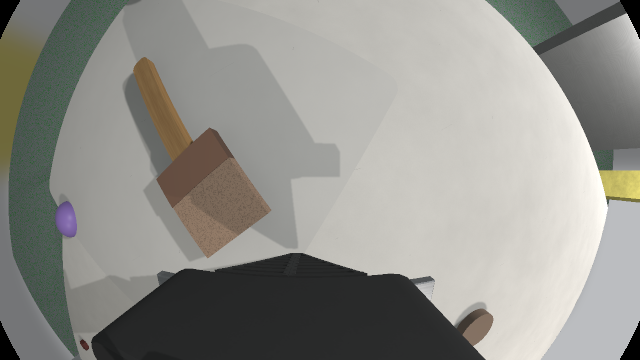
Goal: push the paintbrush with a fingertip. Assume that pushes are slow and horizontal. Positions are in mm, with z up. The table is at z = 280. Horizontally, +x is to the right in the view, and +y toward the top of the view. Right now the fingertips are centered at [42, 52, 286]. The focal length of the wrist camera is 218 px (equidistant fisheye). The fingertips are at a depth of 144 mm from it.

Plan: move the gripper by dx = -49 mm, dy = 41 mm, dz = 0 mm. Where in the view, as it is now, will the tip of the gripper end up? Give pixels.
[226, 196]

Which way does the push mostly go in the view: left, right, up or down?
left

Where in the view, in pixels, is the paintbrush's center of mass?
[186, 158]

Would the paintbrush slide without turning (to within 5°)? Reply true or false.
true
